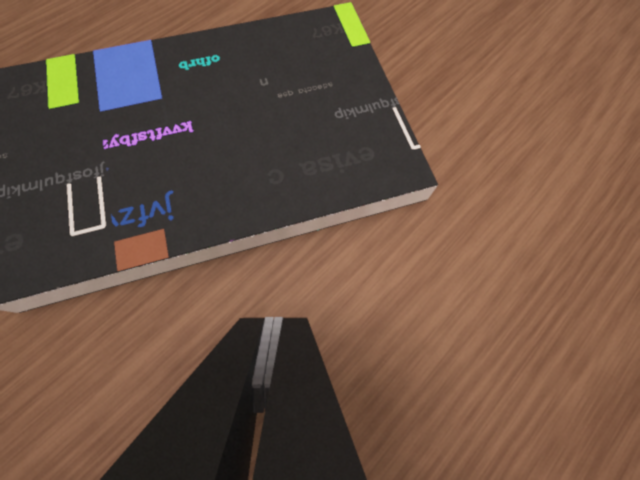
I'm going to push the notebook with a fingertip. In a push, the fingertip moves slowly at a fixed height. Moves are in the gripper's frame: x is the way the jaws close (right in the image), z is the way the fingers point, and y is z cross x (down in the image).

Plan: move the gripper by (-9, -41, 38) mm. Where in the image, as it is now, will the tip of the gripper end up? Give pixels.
(254, 161)

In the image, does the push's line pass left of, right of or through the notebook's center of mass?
Right of it

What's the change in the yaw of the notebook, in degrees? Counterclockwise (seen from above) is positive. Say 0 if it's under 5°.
6

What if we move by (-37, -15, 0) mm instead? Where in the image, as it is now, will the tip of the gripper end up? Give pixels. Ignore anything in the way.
(131, 282)
